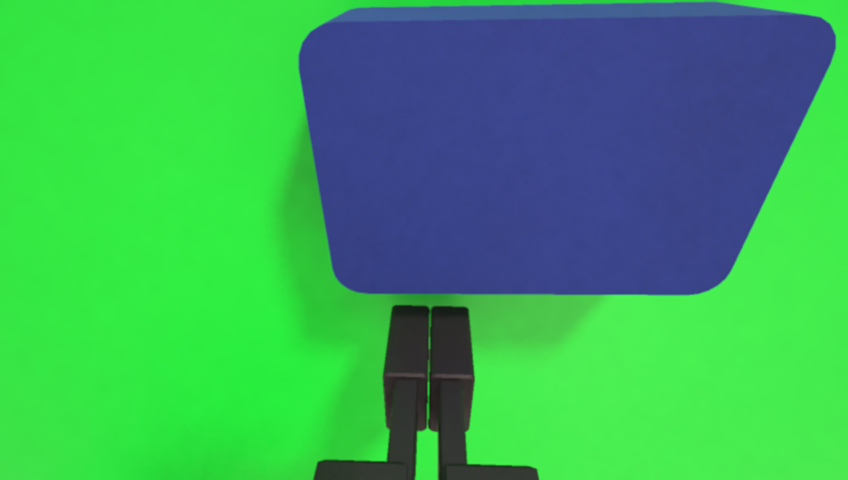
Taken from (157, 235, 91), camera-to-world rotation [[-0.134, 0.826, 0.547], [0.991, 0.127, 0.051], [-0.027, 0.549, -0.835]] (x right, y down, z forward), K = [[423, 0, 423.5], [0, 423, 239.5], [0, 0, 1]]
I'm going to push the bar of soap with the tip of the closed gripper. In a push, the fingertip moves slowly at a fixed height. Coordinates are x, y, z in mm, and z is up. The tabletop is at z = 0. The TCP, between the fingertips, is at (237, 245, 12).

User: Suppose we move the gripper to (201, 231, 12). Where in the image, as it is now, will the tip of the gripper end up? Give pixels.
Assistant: (389, 204)

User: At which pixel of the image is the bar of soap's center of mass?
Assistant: (530, 157)

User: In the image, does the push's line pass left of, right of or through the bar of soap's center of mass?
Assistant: Left of it

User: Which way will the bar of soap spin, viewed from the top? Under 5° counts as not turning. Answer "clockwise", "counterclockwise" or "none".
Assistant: clockwise

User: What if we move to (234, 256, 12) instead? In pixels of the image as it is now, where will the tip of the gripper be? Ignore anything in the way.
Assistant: (471, 330)

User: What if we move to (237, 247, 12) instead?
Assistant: (434, 333)

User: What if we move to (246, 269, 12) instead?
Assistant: (509, 366)

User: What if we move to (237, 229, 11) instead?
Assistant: (366, 322)
